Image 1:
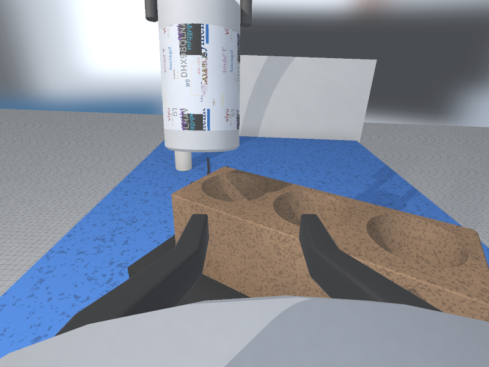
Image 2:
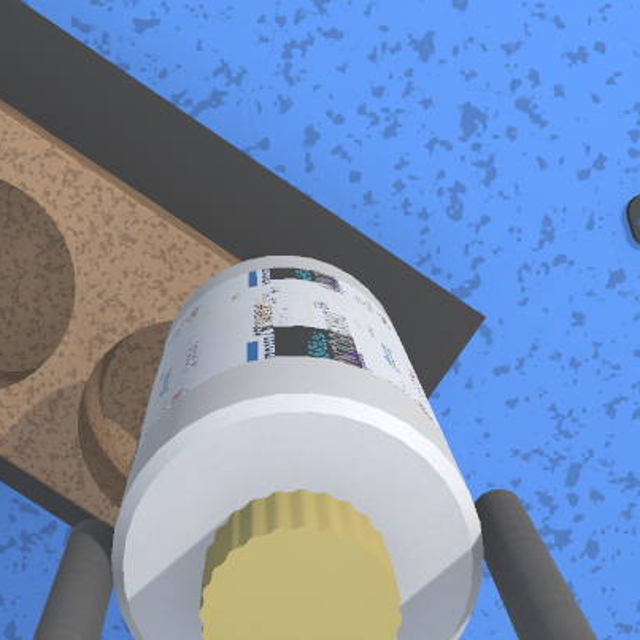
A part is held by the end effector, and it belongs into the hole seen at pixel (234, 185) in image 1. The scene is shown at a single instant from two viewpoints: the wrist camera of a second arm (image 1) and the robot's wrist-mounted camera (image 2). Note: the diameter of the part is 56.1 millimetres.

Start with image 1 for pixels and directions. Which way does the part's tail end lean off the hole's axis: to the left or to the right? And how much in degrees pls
0°

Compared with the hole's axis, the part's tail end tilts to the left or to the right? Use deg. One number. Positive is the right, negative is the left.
0

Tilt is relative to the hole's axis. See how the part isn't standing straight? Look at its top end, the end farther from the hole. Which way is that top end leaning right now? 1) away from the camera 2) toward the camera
1

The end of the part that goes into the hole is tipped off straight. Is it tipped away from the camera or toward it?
toward

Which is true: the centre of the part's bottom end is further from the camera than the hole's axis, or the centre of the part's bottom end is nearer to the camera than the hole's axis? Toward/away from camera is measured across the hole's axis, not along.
nearer

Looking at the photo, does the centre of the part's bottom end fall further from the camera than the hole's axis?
no

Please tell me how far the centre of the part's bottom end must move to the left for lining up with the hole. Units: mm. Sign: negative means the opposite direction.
-26.6

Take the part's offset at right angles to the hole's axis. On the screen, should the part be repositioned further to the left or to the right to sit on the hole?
It should be repositioned further to the right.
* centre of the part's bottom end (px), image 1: [202, 147]
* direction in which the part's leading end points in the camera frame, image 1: [-0.01, 0.97, 0.24]
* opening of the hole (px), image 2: [184, 427]
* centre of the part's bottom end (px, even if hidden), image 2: [281, 371]
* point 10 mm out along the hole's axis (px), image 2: [182, 434]
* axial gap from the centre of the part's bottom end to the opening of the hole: 42.2 mm
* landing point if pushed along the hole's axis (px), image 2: [278, 351]
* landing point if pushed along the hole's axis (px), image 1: [204, 196]

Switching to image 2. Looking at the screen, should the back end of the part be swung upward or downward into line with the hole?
upward

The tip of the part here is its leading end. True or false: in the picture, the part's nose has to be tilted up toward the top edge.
False
